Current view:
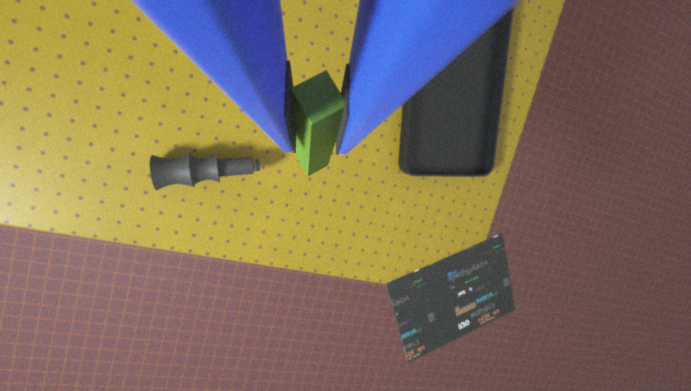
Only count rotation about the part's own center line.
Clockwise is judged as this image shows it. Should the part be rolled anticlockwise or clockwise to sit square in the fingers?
clockwise
